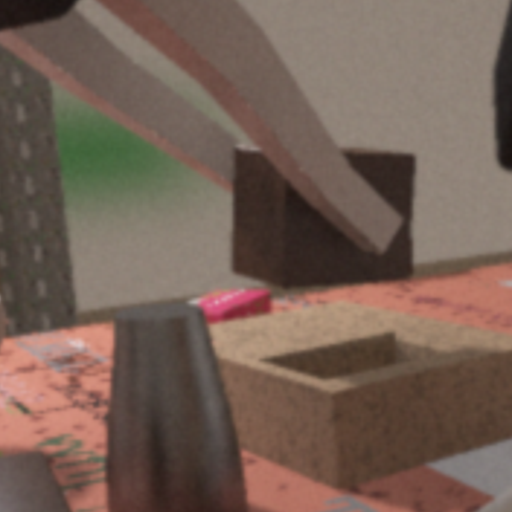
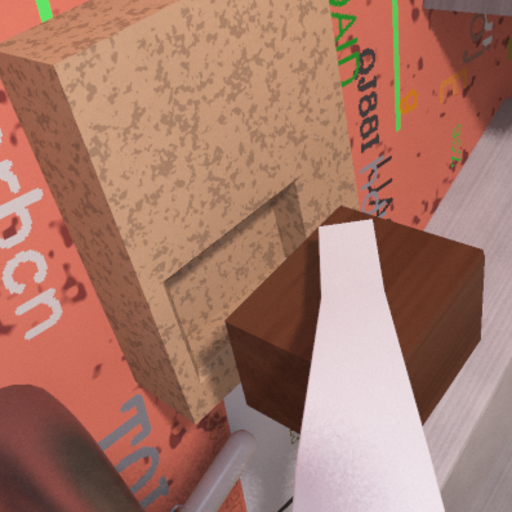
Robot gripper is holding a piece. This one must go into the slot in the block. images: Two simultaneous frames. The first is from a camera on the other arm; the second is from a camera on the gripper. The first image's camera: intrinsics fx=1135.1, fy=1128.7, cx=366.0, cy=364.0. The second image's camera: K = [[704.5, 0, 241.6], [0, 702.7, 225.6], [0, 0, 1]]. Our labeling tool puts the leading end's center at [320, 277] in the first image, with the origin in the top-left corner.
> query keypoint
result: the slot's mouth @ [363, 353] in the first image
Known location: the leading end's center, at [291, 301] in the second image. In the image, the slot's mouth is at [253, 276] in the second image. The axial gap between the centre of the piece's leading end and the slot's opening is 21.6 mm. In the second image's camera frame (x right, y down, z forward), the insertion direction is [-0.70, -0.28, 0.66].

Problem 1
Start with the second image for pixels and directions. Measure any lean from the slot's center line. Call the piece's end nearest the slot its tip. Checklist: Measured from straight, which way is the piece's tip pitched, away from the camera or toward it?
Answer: The tip is pitched 5.8° toward the camera.

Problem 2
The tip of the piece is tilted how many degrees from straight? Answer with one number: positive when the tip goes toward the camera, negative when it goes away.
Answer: +5.8°

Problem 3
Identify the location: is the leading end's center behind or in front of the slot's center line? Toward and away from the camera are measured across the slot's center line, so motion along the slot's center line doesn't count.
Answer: In front

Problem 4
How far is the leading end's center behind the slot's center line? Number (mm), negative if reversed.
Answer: -10.8

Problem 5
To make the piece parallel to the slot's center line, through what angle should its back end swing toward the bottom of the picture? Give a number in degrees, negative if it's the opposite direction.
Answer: 2.0

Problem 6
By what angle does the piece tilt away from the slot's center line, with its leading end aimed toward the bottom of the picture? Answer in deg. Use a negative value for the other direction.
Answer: 2.0

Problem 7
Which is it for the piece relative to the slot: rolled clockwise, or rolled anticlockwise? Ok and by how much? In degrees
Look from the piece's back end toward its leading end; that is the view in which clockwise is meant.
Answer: 0.0°

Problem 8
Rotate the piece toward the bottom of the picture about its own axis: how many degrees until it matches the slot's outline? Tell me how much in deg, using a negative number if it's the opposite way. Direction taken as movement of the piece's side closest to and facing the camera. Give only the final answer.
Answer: 0.0
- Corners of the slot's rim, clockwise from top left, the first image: [265, 359], [394, 332], [460, 347], [327, 378]
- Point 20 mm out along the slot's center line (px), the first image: [359, 282]
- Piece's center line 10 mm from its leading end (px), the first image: [321, 241]
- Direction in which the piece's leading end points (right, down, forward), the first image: [-0.06, 0.97, 0.23]
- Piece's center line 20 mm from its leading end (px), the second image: [371, 335]
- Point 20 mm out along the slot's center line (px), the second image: [313, 305]
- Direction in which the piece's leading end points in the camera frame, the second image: [-0.77, -0.28, 0.58]
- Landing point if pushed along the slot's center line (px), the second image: [224, 270]
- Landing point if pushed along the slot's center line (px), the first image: [324, 354]
